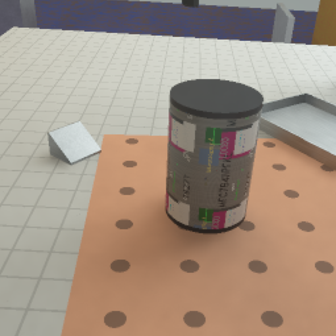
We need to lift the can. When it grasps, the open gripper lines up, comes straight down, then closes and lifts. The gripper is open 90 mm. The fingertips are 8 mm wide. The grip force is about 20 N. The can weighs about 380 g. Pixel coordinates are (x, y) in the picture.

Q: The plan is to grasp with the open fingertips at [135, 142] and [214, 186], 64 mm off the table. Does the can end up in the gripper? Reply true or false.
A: false
